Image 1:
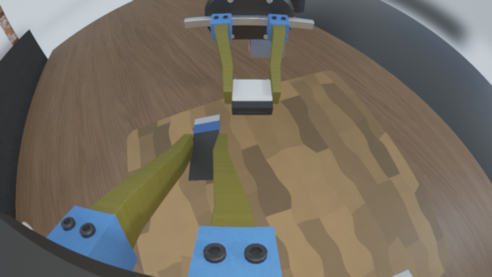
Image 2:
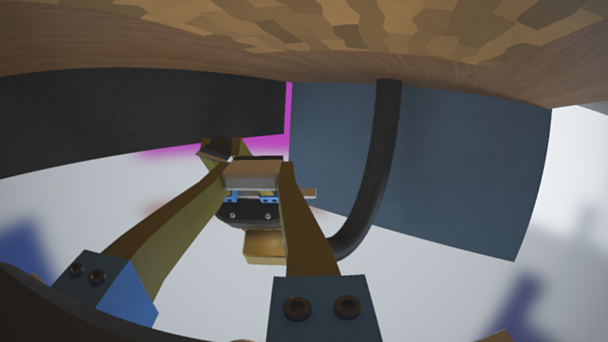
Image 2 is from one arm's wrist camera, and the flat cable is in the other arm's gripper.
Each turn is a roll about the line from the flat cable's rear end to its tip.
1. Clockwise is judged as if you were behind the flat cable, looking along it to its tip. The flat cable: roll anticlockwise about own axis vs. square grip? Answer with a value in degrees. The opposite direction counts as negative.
19

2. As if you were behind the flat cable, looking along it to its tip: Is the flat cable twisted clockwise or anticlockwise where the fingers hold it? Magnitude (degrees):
Anticlockwise, 19°

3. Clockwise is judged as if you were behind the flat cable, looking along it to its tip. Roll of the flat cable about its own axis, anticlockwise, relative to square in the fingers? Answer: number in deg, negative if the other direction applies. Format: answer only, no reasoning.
19
